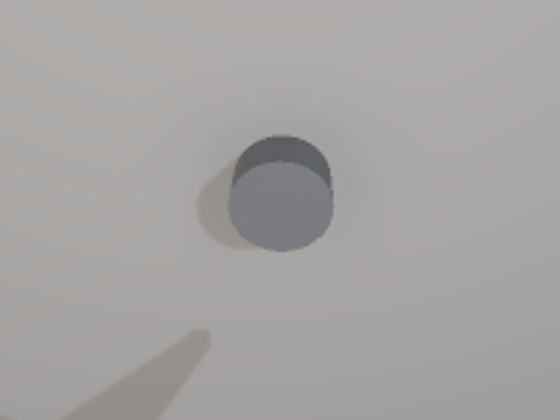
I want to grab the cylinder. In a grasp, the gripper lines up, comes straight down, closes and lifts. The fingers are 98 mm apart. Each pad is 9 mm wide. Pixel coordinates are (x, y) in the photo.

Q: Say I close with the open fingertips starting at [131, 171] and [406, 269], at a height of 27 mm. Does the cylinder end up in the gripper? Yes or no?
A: No
